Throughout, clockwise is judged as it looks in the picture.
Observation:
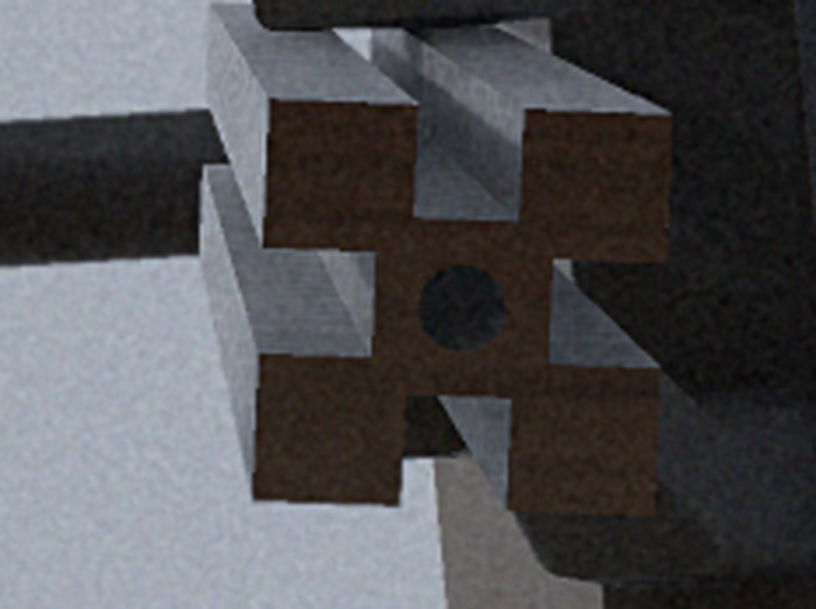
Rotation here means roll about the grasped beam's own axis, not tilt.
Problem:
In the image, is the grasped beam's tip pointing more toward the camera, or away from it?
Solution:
Toward

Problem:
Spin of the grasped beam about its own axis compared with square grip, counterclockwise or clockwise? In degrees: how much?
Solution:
7.6° clockwise

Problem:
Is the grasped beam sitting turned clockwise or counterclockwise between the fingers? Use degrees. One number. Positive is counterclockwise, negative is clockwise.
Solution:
-7.6
